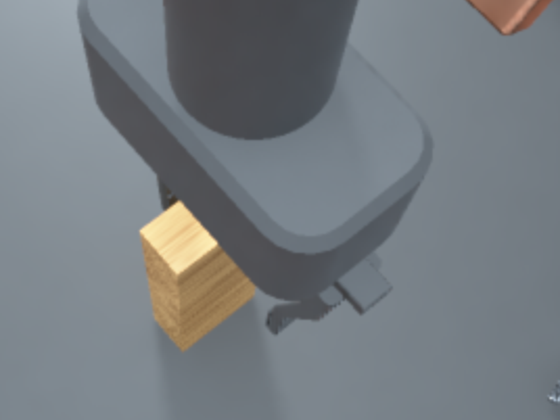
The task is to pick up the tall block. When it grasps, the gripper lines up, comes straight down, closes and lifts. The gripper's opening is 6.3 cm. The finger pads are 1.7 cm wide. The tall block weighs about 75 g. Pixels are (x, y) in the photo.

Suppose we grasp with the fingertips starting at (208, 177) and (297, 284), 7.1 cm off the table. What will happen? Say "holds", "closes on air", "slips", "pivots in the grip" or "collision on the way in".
holds
